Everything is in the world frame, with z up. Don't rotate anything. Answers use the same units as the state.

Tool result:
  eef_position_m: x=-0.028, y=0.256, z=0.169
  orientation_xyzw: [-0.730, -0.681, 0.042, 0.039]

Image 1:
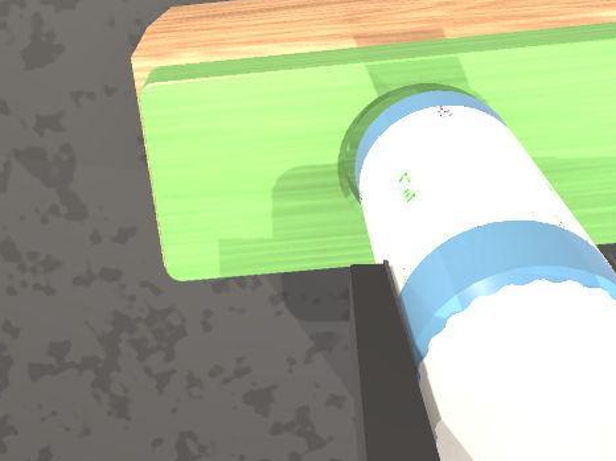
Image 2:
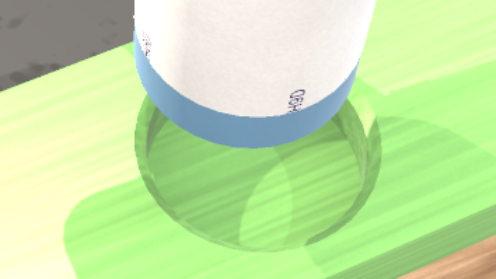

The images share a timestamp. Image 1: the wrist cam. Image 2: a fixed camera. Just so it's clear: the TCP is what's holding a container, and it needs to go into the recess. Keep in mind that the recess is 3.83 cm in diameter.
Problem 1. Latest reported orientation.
[-0.730, -0.681, 0.042, 0.039]
